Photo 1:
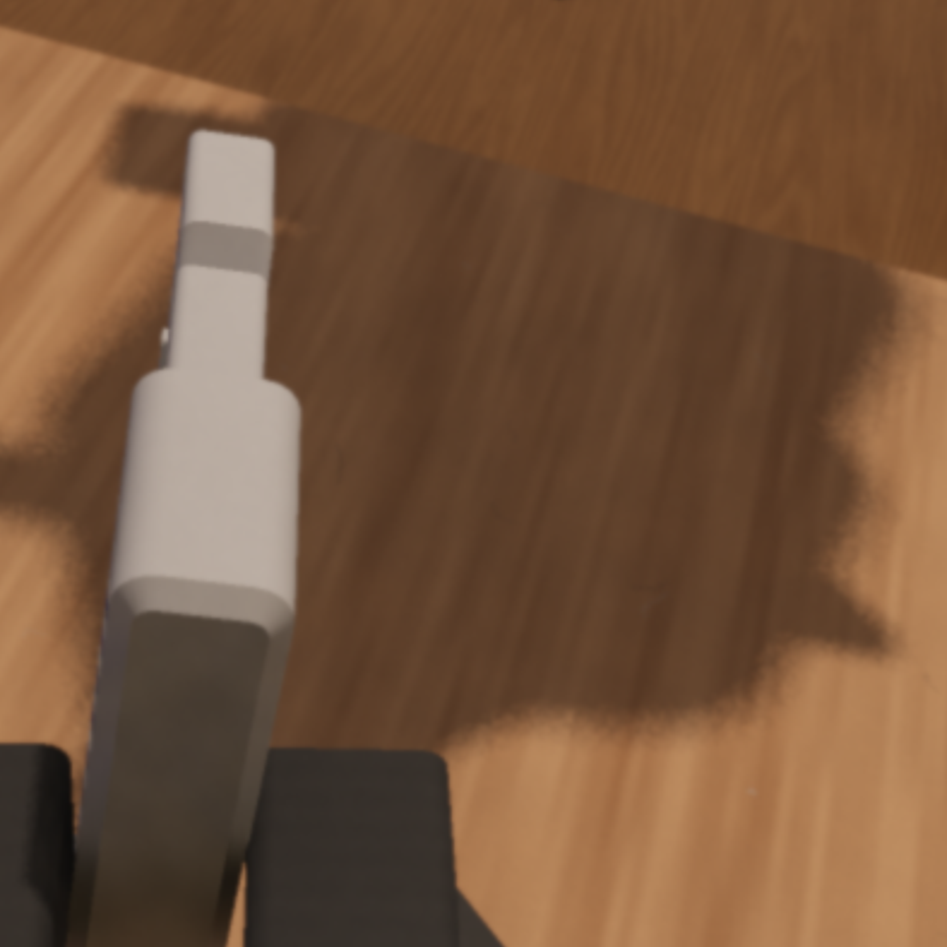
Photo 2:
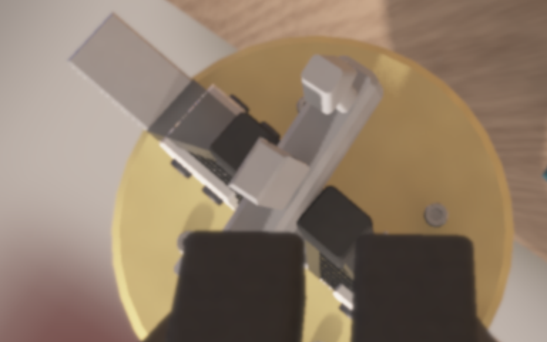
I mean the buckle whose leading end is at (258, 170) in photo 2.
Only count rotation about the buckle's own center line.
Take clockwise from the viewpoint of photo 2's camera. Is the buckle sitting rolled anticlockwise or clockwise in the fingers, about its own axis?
Anticlockwise
